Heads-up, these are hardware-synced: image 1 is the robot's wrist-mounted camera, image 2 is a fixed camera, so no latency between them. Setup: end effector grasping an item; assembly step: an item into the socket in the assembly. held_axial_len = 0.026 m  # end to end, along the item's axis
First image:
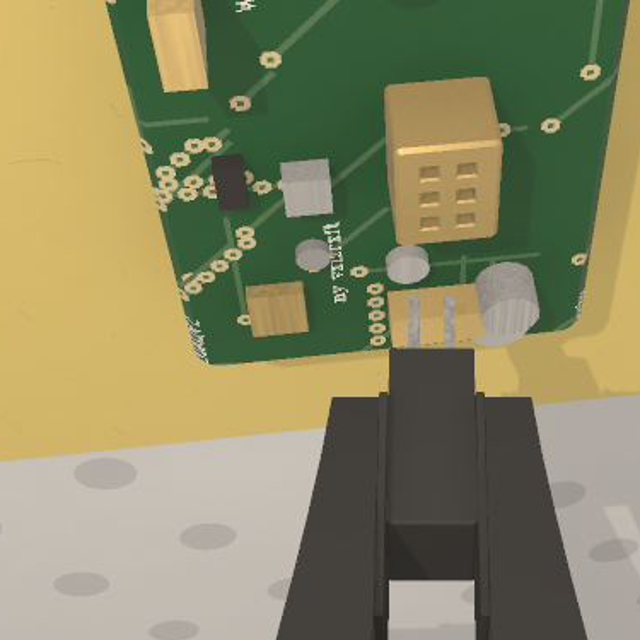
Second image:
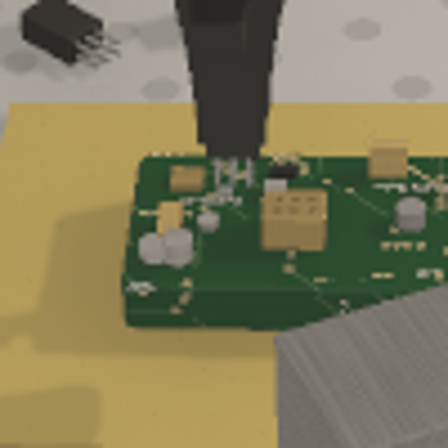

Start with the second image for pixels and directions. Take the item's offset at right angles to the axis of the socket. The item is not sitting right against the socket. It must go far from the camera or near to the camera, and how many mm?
Near to the camera, by 3.1 mm.
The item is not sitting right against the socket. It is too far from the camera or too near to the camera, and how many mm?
Too far from the camera, by 3.1 mm.
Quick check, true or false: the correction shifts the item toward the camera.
True
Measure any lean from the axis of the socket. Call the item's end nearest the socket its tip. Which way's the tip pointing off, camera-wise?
Toward the camera.
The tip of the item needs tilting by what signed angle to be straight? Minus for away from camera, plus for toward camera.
-7.1°
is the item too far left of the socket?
yes
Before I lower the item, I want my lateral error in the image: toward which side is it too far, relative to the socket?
The left.
